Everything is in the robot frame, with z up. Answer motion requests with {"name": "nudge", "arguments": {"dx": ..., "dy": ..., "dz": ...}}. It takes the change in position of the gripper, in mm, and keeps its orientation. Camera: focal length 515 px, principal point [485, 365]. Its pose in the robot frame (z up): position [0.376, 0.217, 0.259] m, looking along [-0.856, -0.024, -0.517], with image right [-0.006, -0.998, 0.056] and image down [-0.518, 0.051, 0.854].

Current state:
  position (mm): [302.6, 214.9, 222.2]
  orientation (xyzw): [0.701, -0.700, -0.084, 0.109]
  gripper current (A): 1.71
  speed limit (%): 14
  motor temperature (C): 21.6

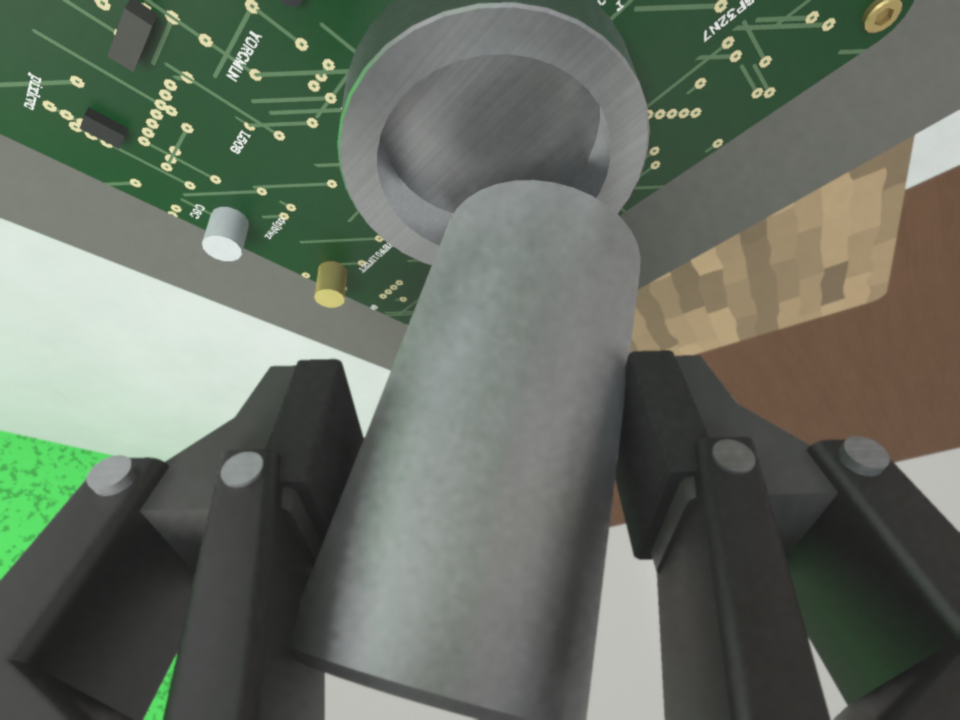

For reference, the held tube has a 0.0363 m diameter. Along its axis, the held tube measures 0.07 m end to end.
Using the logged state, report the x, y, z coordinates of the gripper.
[302.6, 214.9, 222.2]
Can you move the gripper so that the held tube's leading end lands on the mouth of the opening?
{"name": "nudge", "arguments": {"dx": 11.8, "dy": 7.8, "dz": -10.4}}
